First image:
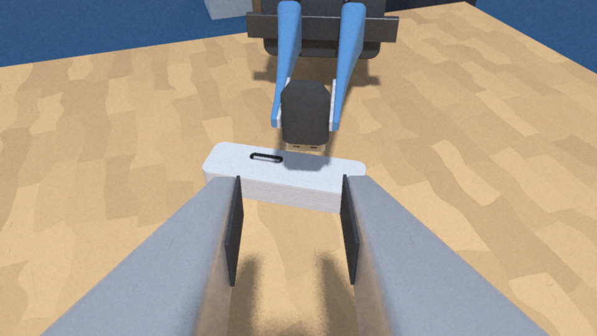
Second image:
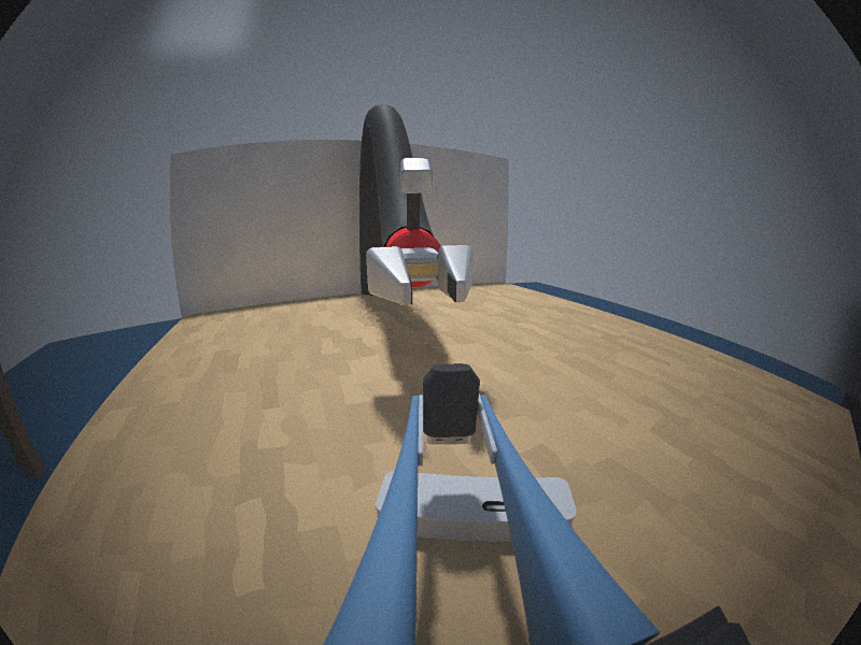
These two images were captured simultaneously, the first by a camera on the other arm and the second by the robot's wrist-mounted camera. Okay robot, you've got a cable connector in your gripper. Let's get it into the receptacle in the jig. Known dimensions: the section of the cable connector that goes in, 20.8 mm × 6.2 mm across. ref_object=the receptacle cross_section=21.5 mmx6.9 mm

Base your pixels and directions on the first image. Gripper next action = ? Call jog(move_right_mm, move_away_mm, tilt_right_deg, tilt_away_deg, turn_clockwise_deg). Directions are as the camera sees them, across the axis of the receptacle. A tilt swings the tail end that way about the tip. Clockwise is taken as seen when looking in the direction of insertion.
jog(-22.8, 25.0, 0, 0, 8)
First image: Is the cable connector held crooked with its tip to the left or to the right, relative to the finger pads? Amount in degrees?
0.0 degrees
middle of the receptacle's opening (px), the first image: (266, 157)
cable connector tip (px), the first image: (305, 147)
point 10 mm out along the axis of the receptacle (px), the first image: (265, 145)
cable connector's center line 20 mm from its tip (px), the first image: (305, 116)
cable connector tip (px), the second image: (448, 440)
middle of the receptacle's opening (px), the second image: (504, 506)
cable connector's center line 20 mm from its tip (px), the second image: (450, 405)
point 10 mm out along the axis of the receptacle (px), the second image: (507, 492)
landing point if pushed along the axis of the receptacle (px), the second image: (446, 479)
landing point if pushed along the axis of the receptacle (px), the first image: (305, 183)
